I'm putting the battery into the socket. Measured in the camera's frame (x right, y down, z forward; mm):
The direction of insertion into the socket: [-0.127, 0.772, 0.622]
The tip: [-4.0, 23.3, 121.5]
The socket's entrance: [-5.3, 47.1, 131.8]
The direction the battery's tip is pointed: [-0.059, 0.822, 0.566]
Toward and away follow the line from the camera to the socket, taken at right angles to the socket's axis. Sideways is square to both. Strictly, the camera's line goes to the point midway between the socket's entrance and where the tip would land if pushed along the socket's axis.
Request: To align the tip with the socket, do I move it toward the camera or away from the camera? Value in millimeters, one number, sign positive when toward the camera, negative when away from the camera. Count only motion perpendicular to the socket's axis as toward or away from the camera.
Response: 6.6

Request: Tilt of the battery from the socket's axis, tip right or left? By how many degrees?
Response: right, 4.4°

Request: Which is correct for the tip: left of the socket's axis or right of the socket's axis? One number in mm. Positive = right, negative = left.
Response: -2.6

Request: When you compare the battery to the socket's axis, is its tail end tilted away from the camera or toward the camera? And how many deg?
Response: away, 3.8°
